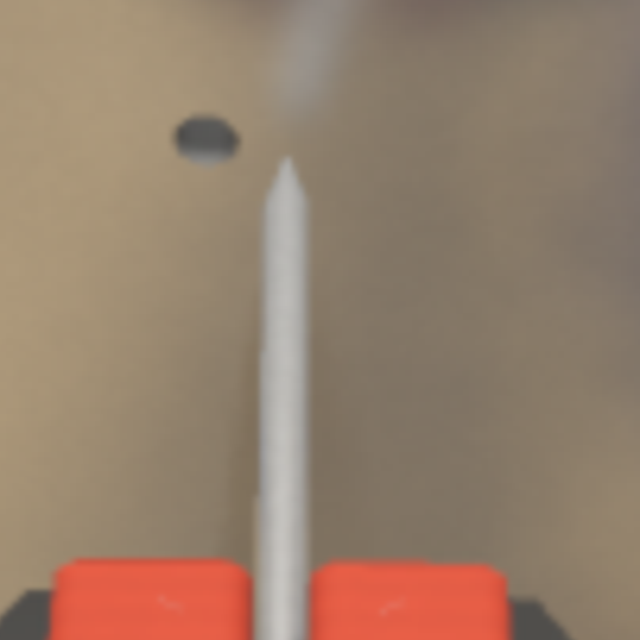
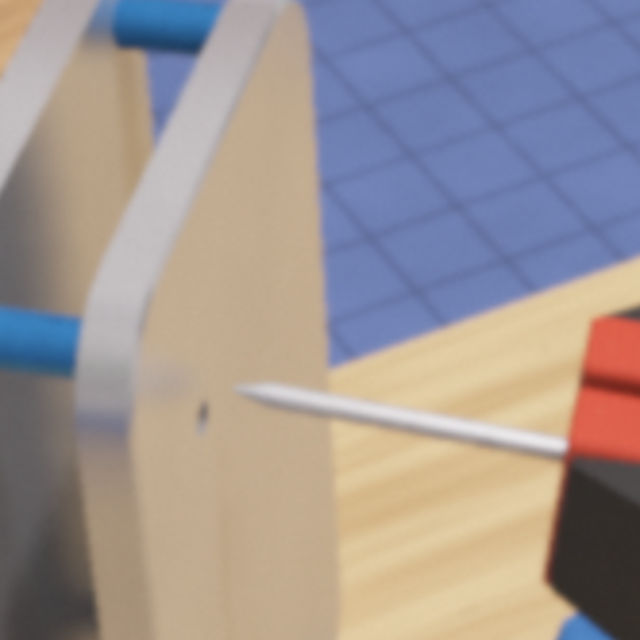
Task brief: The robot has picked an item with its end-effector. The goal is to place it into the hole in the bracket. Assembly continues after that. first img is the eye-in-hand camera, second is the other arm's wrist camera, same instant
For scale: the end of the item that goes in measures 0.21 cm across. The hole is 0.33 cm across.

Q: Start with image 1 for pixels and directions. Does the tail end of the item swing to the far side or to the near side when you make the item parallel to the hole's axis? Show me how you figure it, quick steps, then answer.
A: Tip at [287, 160]
20 mm back along its center line: [282, 490]
If it were straight, that would be at [253, 452]
The difference has a component of 37.6 px to the far side
At about 15.31 px/mm, that's 37.6 / 15.31 = 2.5 mm
Its tail end leans asin(2.5 / 20) = 7° that way, so its tip points to the near side
=> near side
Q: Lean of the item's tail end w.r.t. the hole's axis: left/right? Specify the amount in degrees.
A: right, 4°
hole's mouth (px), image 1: [206, 140]
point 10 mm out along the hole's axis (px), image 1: [184, 270]
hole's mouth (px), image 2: [202, 418]
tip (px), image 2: [232, 388]
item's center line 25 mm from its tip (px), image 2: [523, 442]
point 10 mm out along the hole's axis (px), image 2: [318, 434]
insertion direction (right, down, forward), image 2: [-0.97, -0.13, 0.22]
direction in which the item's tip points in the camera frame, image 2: [-0.98, -0.18, 0.09]
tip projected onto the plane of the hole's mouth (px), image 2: [215, 386]
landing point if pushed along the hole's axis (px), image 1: [289, 142]
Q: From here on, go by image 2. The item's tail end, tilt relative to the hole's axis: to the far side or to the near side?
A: far side
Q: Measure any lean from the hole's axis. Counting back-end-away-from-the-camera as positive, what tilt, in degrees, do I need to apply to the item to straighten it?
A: -8 degrees
